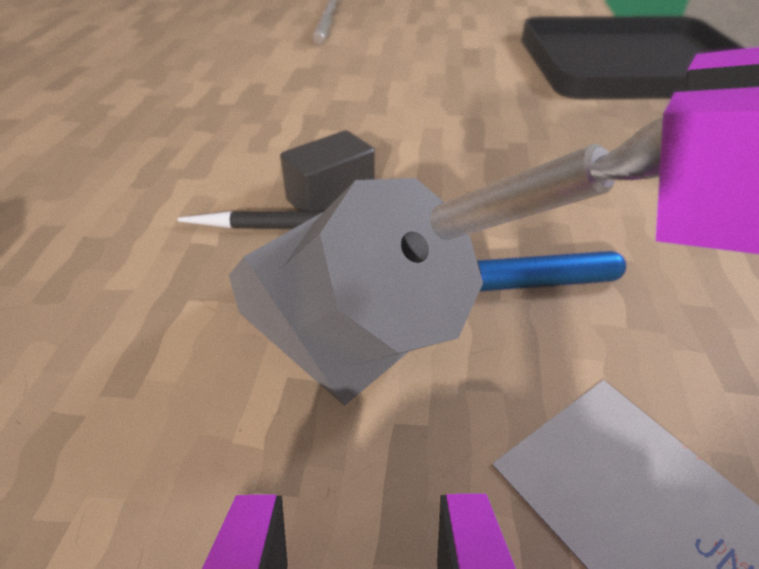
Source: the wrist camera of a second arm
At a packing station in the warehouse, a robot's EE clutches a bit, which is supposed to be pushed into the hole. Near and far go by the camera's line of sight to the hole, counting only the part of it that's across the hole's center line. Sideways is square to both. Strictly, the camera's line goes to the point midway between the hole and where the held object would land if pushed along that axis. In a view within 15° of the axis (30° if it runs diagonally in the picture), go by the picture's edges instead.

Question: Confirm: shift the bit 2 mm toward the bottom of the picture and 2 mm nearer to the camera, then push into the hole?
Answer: Not yet. That move goes the wrong way. Swing the bit's rear end 8° toward the top of the picture, pivoting on its leading end. Move the bit 2 mm toward the bottom of the picture and 2 mm further from the camera. Then slide it straight in.

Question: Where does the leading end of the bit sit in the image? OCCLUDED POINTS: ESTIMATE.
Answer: [442, 223]

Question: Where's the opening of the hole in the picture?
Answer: [415, 247]

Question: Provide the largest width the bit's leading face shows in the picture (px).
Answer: 29 px

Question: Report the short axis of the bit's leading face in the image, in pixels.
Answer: 22 px

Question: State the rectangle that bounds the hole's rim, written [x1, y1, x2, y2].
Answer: [400, 231, 428, 262]

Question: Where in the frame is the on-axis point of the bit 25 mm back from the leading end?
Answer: [510, 199]

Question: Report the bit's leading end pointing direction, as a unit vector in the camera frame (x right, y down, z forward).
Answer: [-0.54, 0.12, 0.83]

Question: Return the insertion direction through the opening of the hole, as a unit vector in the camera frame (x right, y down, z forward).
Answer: [-0.46, 0.25, 0.85]

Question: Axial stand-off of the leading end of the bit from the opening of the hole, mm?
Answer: 19 mm

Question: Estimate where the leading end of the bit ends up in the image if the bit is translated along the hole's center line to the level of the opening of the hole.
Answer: [407, 244]

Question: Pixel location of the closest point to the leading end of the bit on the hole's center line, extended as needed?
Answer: [450, 226]

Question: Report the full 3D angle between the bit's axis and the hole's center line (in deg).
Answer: 9°
